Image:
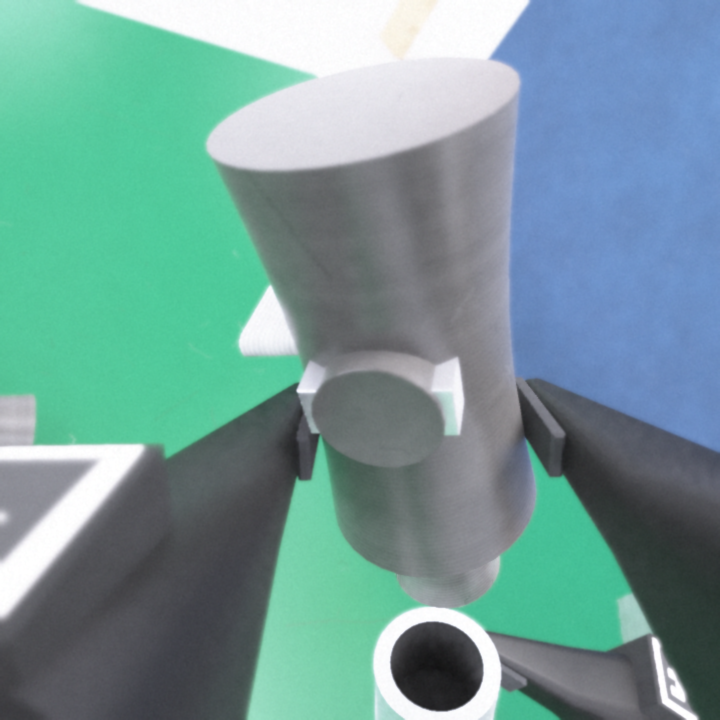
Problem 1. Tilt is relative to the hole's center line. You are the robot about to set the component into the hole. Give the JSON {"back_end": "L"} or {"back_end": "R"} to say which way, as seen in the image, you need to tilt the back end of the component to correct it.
{"back_end": "R"}
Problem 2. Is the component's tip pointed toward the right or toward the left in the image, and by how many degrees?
Toward the right, 9°
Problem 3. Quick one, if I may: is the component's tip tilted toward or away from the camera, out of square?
Away
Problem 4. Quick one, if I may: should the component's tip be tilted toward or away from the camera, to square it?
Toward
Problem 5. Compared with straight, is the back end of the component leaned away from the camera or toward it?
Toward the camera
